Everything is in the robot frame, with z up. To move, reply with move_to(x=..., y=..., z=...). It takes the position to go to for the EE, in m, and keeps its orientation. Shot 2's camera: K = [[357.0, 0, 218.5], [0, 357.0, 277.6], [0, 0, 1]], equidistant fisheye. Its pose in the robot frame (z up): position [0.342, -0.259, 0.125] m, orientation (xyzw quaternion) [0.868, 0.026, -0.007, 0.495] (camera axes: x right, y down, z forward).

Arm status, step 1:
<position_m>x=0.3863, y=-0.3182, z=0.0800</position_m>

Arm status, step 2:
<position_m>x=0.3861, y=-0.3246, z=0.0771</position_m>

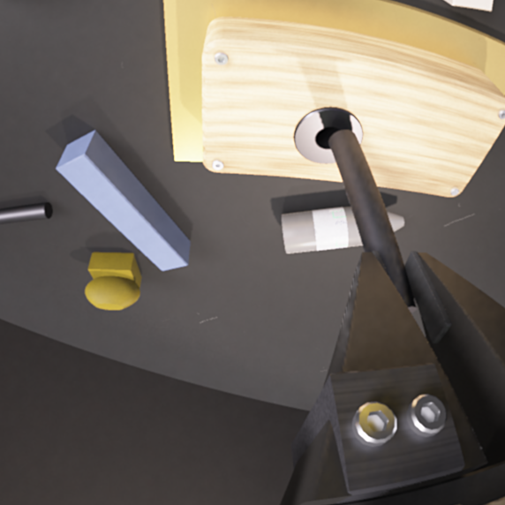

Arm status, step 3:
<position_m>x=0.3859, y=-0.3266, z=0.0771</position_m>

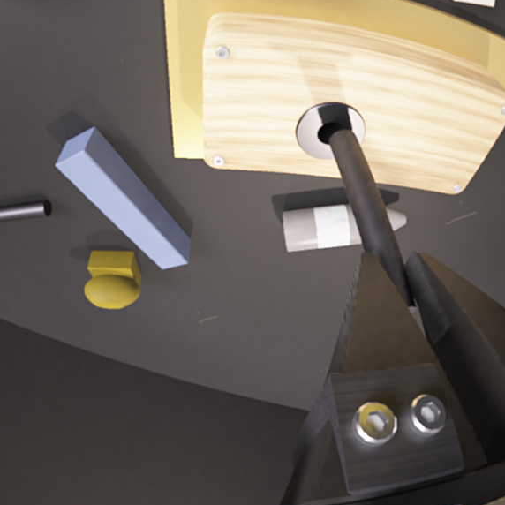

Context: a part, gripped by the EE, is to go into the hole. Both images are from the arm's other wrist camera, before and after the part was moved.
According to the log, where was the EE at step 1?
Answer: x=0.3863, y=-0.3182, z=0.0800
